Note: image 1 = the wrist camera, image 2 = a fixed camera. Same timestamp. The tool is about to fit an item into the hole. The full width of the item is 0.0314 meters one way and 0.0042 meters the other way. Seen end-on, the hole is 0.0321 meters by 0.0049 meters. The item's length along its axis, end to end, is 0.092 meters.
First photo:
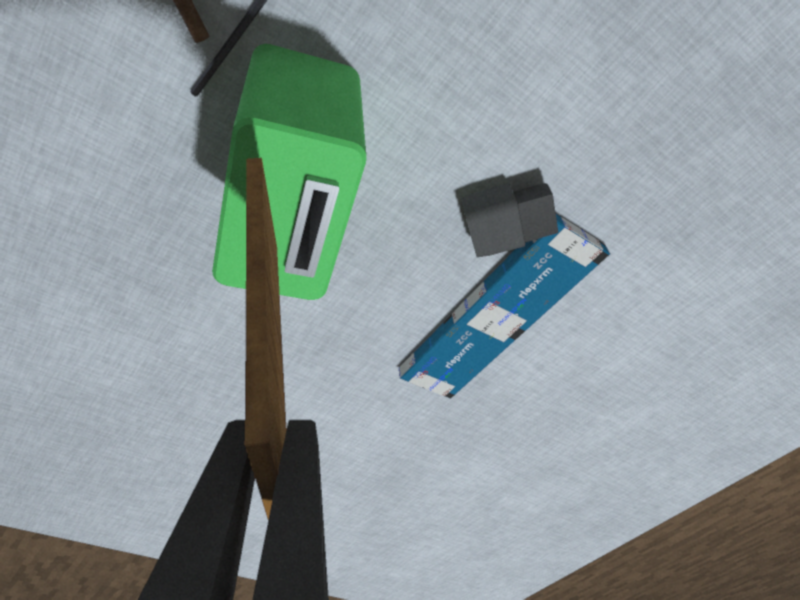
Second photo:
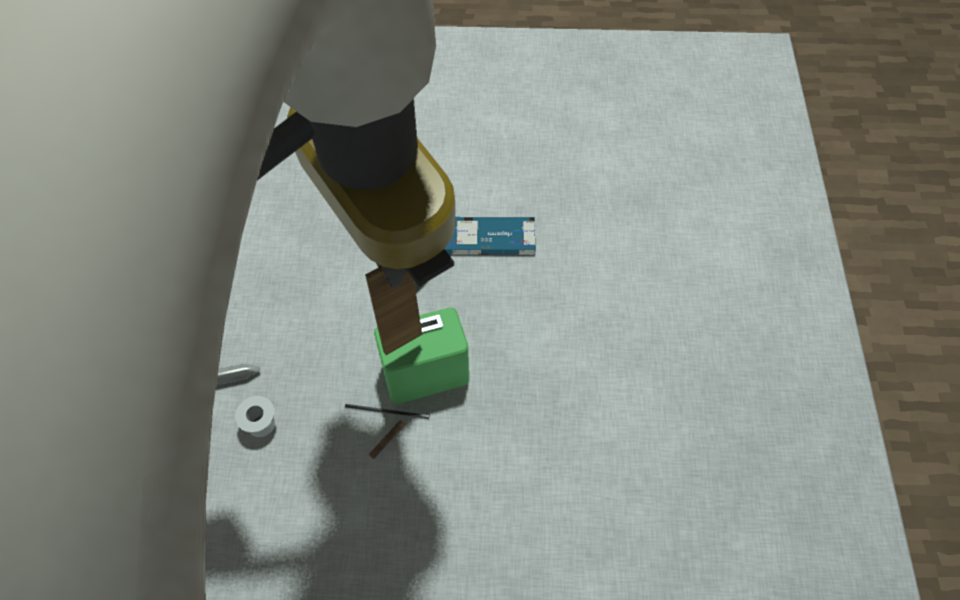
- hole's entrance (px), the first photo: (310, 232)
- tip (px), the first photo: (262, 205)
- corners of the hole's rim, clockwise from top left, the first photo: (313, 189), (329, 192), (307, 270), (293, 267)
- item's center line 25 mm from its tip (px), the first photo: (264, 260)
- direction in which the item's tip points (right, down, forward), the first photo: [-0.17, -0.68, 0.71]
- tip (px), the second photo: (403, 343)
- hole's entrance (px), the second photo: (417, 326)
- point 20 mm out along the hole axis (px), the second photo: (415, 313)
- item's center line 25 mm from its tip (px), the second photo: (399, 324)
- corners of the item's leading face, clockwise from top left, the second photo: (383, 351), (419, 331), (422, 334), (386, 355)
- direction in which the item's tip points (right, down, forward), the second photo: [0.03, 0.59, 0.81]
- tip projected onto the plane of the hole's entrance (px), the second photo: (404, 350)
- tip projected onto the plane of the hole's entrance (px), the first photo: (266, 184)
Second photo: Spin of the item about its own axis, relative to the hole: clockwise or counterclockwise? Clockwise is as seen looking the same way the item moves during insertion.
counterclockwise
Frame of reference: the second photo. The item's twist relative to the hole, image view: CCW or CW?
CCW
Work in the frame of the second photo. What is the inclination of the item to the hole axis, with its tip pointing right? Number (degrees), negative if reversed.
0
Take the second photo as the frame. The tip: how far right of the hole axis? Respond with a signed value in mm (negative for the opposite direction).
-12.3
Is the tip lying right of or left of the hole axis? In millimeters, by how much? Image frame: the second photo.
left, 12.3 mm
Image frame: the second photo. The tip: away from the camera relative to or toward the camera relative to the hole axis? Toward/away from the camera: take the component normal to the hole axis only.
toward
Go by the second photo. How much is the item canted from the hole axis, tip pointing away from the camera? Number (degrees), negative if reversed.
-6
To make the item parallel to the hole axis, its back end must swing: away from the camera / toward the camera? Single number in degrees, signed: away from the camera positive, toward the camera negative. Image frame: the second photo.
-6
